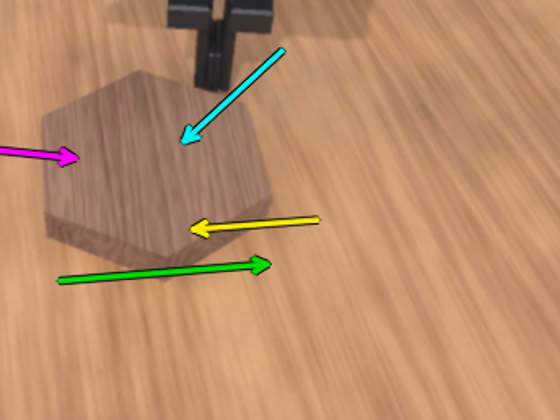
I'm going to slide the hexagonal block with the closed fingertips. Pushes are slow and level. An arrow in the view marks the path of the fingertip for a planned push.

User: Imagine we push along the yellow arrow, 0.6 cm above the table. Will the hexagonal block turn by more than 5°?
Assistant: Yes
